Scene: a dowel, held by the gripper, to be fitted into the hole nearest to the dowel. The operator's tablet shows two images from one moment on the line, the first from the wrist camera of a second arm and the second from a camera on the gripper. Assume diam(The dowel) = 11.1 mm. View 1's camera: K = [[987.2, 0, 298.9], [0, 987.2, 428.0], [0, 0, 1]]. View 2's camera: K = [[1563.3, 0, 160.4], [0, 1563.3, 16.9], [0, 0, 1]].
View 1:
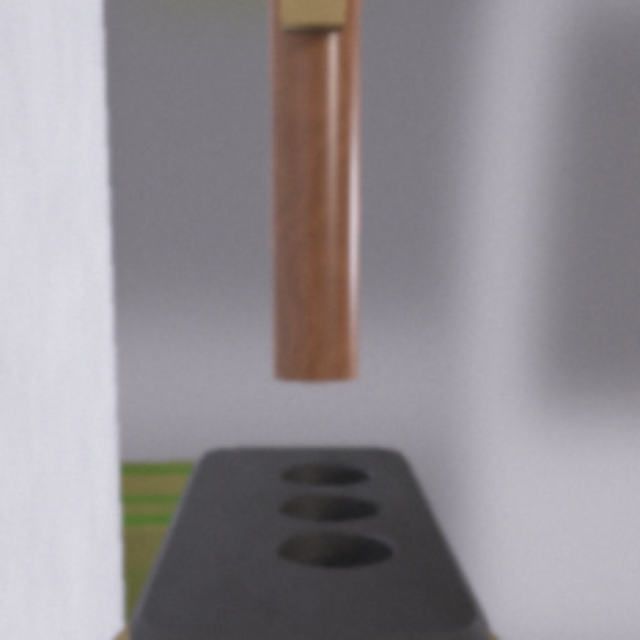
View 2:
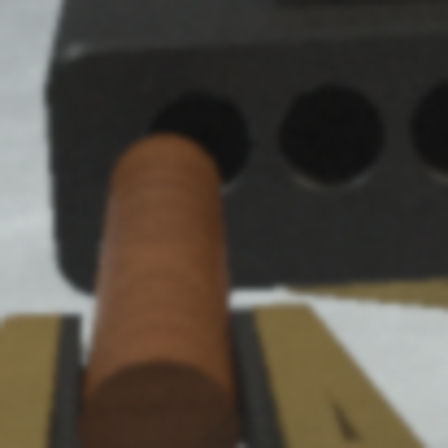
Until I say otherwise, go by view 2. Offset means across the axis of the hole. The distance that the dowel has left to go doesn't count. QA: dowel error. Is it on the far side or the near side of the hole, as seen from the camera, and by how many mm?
Far side, 0.8 mm

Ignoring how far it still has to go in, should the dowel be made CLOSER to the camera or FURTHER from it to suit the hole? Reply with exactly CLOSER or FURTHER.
CLOSER

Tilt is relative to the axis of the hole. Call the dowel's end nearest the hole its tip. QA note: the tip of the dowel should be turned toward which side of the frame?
Left

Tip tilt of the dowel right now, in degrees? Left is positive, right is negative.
-2°

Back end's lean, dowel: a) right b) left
b

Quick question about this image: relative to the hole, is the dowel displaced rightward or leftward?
It's displaced leftward.

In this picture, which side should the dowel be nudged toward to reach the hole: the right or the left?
It should be nudged toward the right.

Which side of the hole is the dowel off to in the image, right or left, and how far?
Left, 4.3 mm
